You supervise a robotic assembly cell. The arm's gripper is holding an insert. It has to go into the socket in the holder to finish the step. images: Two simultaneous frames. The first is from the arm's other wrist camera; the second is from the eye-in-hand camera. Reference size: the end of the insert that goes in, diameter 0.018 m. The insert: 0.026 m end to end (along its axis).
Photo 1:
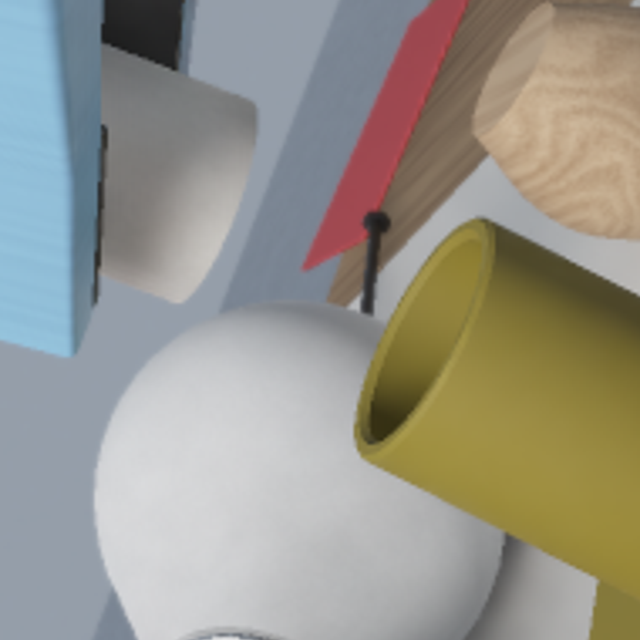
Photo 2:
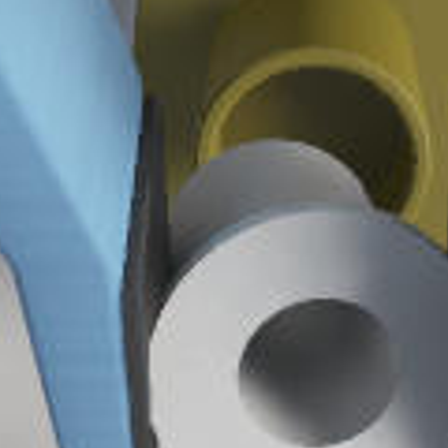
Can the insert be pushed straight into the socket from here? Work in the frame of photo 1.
No. Tilt the insert's tail end 6° up in the image and 6° away from the camera, pivoting on its leading end. Move the insert 2.2 mm down in the image and 2.8 mm toward the camera. Then guide it straight in.

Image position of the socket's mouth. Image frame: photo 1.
(418, 335)

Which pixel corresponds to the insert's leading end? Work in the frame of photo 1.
(211, 200)

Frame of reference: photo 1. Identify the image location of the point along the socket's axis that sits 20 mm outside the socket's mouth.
(198, 224)

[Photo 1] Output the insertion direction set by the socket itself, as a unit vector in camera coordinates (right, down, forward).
[0.89, 0.45, -0.01]

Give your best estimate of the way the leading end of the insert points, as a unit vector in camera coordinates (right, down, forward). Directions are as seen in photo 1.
[0.93, 0.35, 0.09]

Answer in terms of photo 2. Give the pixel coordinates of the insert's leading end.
(270, 243)

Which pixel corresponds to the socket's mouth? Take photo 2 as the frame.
(312, 164)

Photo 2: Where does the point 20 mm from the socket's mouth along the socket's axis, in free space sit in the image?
(312, 240)

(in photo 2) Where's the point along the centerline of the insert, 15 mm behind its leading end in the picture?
(296, 313)

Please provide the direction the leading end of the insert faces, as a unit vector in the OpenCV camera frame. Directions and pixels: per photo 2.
[-0.15, -0.38, 0.91]

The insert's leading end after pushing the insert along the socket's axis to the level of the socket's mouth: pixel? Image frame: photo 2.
(274, 169)

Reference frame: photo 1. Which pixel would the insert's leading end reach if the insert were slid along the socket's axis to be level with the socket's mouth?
(422, 307)
